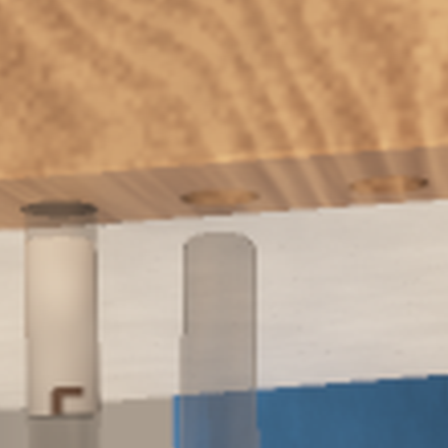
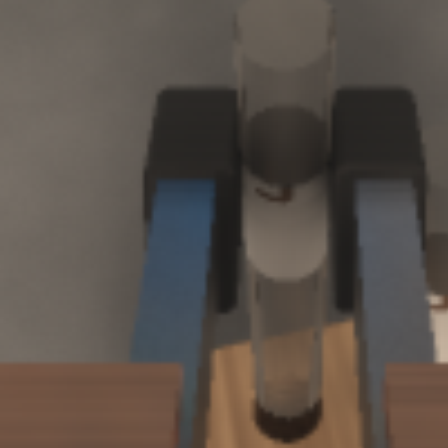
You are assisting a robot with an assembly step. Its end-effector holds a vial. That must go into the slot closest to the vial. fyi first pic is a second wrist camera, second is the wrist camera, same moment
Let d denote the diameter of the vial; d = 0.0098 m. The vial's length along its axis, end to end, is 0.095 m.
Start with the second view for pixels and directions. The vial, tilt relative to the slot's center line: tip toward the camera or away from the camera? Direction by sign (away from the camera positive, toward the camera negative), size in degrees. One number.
10

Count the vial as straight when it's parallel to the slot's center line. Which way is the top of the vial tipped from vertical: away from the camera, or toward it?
toward

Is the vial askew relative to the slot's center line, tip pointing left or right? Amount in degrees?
left, 1°
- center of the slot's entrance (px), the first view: (219, 197)
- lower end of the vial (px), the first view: (219, 243)
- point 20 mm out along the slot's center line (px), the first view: (224, 346)
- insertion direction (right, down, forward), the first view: [-0.03, -1.00, 0.06]
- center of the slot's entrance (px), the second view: (287, 408)
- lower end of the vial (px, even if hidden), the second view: (287, 385)
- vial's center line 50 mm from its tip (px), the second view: (286, 231)
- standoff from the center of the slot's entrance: 0.006 m
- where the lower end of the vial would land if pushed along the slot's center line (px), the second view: (288, 407)
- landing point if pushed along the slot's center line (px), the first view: (218, 197)
